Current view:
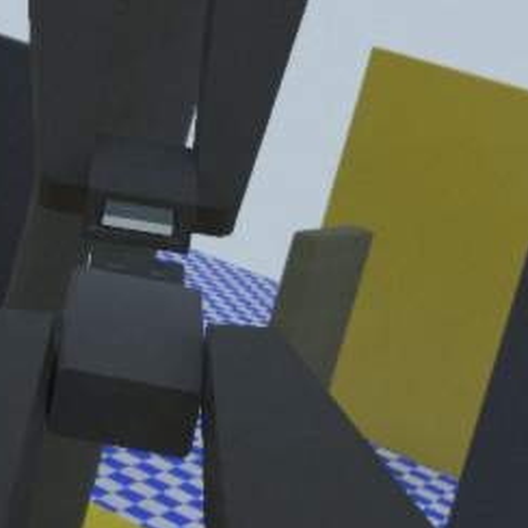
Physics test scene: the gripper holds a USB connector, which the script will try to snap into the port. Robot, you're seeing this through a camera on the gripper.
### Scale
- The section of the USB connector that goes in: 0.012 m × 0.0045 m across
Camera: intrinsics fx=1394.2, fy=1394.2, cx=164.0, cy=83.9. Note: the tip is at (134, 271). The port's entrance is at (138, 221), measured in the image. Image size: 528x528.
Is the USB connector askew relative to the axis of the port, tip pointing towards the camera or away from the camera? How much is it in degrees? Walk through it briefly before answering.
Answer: Tip at (134, 271)
30 mm back along its center line: (127, 368)
If it were straight, that would be at (127, 378)
The difference has a component of 10.0 px towards the camera
At about 8.9 px/mm, that's 10.0 / 8.9 = 1.1 mm
Its rear end leans asin(1.1 / 30) = 2° that way, so its tip points away from the camera
Answer: away, 2°
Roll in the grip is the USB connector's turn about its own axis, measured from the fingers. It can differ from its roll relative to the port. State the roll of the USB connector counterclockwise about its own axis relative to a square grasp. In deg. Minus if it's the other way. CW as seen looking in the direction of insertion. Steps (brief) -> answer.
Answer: Across its tip, its midline runs from (87, 262) to (182, 280)
Square in the fingers, that would run from (86, 268) to (183, 275)
So it's rolled about 7° clockwise
Answer: -7
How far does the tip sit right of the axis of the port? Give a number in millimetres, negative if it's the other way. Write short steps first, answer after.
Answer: Tip at (134, 271), port at (138, 221)
Gap along the axis ≈ 18.8 mm
Pushed straight in, it lands at (138, 221)
Its miss has a component of 0.0 px left
Scale that way ≈ 7.27 px/mm
Offset = 0.0 / 7.27 = 0.0 mm
Answer: 0.0
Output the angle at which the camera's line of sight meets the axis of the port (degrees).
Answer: 20°
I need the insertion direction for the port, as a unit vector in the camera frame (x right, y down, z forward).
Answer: [0.01, -0.24, 0.97]
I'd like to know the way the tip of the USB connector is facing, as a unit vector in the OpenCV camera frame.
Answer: [0.00, -0.20, 0.98]
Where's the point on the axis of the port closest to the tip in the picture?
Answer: (135, 271)
